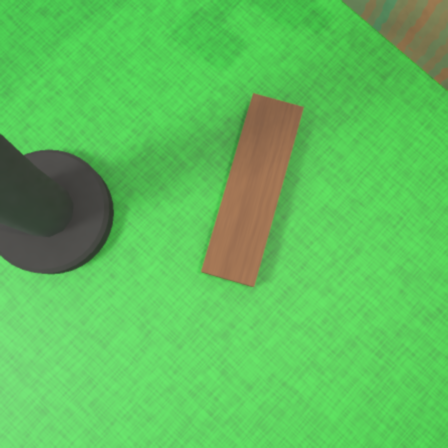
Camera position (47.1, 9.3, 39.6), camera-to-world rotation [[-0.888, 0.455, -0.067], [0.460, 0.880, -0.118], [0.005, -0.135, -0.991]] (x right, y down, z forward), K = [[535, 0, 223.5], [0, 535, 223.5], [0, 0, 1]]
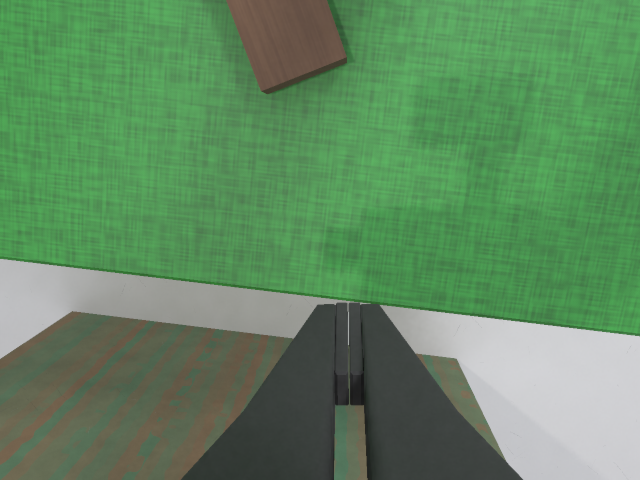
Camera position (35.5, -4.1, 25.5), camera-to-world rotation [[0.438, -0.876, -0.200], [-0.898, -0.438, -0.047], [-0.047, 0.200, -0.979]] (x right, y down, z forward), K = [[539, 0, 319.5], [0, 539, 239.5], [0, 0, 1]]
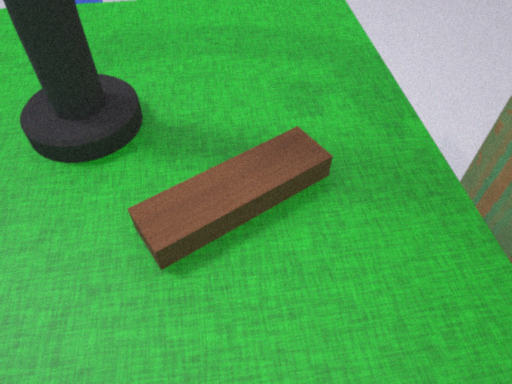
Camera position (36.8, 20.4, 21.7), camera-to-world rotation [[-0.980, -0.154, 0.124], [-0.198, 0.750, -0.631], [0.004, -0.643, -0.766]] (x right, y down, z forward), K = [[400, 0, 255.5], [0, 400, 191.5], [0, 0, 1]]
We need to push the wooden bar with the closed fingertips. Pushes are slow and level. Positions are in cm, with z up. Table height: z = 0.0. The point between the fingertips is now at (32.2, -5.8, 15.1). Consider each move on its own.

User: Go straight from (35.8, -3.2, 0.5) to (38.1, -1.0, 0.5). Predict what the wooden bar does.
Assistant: It slides along with almost no turn.

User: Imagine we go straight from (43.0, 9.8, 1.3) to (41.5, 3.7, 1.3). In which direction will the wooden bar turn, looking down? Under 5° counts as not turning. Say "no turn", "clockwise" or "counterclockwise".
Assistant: clockwise

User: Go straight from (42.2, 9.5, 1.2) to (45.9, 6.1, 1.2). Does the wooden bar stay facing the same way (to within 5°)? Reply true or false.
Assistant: false

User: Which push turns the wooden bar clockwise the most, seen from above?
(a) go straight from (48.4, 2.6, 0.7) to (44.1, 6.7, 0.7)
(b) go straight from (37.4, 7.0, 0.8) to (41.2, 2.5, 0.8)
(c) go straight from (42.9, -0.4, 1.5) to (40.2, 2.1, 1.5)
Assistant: (c)

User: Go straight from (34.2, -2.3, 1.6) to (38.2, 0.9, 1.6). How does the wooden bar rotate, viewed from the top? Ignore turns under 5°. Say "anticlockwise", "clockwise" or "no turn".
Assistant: no turn

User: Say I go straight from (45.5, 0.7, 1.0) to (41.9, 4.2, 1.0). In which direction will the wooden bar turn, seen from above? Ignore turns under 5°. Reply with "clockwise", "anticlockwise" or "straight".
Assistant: anticlockwise

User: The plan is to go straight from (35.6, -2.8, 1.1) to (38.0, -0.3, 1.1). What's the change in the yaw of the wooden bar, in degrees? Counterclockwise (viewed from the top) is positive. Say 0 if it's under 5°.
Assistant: 0

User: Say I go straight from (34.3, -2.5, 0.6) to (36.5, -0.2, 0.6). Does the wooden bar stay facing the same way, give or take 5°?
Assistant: Yes.

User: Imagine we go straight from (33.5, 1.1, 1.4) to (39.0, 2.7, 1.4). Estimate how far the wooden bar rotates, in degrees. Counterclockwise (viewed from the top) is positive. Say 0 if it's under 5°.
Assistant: 12

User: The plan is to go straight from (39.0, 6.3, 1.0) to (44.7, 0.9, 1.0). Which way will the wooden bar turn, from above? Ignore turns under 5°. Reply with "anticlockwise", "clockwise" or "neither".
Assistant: clockwise

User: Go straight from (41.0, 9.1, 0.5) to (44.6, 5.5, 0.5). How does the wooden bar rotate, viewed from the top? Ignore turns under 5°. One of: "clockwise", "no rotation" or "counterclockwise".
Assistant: clockwise

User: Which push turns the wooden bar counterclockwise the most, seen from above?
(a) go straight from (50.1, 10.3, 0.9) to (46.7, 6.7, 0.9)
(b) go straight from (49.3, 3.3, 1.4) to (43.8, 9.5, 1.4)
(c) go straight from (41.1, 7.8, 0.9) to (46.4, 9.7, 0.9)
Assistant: (b)

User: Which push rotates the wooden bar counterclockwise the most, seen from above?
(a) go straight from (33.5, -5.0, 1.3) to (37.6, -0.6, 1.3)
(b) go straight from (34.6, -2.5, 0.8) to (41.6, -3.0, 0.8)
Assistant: (b)
